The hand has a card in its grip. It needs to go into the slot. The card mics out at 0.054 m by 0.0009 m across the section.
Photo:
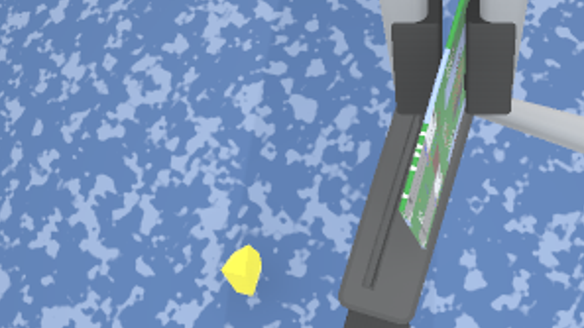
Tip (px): (449, 155)
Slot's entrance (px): (396, 191)
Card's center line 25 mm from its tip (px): (449, 135)
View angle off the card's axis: 11 degrees
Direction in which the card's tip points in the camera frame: [0.01, 0.07, 1.00]
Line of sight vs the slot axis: 8 degrees
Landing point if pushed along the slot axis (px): (448, 157)
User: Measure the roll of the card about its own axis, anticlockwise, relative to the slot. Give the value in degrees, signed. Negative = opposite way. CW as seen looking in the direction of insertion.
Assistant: 1
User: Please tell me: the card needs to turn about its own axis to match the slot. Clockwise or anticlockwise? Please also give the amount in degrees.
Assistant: Clockwise, 1 degree
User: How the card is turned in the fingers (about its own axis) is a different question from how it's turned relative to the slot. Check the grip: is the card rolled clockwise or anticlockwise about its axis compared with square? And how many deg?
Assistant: Clockwise, 15 degrees
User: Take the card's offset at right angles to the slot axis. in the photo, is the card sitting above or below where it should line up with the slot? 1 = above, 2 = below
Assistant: 1
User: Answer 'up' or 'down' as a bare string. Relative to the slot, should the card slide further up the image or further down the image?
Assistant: down
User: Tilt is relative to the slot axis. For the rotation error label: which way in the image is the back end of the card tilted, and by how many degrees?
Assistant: Left, 4°
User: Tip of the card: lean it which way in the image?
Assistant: Left
